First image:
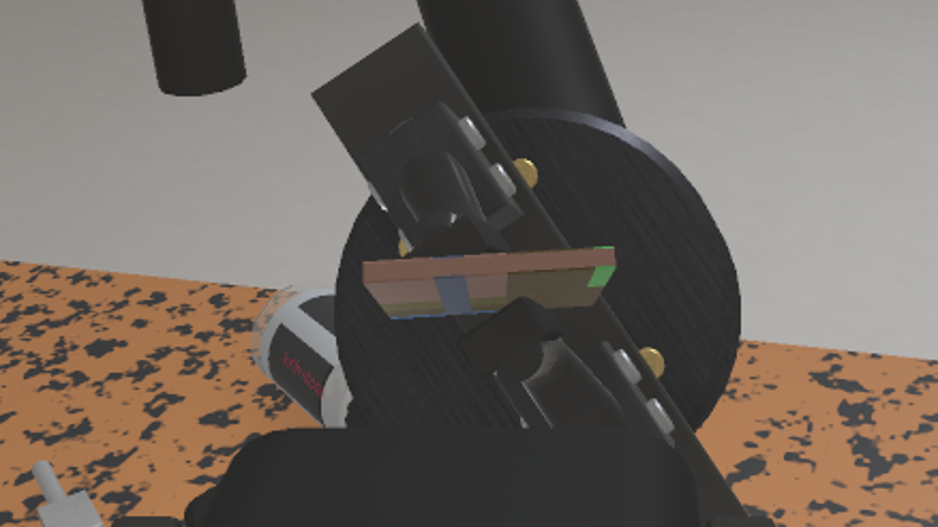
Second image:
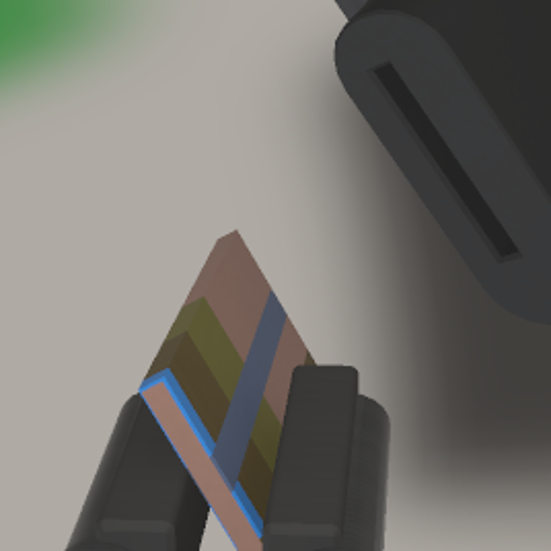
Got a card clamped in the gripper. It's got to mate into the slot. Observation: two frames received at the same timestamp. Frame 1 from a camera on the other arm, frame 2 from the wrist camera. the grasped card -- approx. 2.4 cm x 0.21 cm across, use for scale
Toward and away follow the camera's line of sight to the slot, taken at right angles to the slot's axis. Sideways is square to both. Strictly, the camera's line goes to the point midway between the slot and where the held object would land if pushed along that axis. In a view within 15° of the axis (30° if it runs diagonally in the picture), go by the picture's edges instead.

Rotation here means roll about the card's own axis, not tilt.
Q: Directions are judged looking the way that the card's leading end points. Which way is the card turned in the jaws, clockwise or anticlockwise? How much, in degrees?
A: Anticlockwise, 30°
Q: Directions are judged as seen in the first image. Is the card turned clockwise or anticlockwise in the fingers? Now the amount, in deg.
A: Clockwise, 30°
